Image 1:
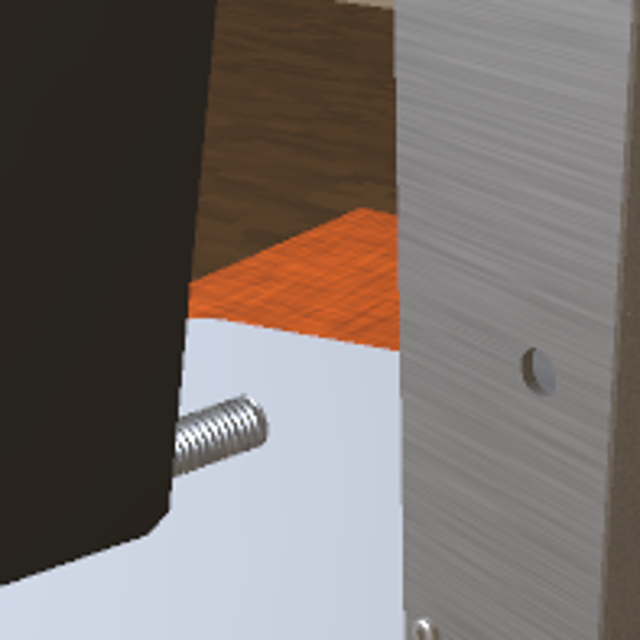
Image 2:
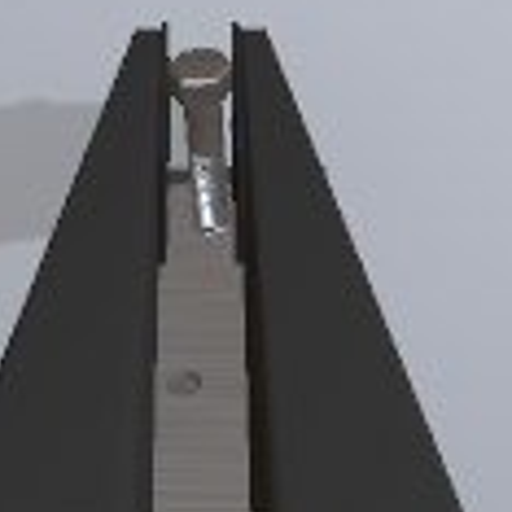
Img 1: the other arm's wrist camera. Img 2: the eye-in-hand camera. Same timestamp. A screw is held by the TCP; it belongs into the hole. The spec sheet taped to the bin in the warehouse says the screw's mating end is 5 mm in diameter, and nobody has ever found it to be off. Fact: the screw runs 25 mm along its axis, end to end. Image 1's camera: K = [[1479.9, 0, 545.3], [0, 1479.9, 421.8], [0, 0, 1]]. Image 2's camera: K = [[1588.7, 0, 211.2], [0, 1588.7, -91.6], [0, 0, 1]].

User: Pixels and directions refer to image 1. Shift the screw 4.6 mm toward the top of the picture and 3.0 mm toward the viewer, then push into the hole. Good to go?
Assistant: Not yet. That move goes the wrong way. Tilt the screw's back end 2 degrees away from the viewer, pivoting on its tip. Shift the screw 4.6 mm toward the bottom of the picture and 3.0 mm toward the viewer. Then guide it straight in.
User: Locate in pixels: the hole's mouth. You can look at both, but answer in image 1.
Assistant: [538, 373]
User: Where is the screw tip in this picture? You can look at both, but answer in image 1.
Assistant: [253, 420]
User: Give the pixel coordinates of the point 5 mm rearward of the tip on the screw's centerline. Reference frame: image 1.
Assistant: [205, 437]
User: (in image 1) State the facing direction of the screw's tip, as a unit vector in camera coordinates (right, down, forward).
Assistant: [0.70, -0.30, 0.65]
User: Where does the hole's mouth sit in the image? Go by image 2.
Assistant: [183, 383]
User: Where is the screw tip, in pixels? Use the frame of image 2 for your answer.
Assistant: [212, 222]
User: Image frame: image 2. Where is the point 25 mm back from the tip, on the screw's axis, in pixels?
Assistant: [199, 63]
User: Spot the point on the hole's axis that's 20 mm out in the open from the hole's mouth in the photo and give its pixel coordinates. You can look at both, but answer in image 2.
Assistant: [178, 273]
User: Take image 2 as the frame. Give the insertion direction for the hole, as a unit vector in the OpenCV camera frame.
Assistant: [0.03, 0.89, 0.46]
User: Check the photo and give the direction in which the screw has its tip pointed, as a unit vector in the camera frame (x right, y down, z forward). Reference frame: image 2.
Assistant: [0.07, 0.88, 0.46]
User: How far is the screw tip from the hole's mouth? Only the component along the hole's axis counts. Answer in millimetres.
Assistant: 30.6 mm
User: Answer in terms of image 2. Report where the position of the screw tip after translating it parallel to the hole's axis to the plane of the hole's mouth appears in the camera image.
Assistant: [218, 395]
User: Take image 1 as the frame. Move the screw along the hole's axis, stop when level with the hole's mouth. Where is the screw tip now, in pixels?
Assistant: [506, 336]
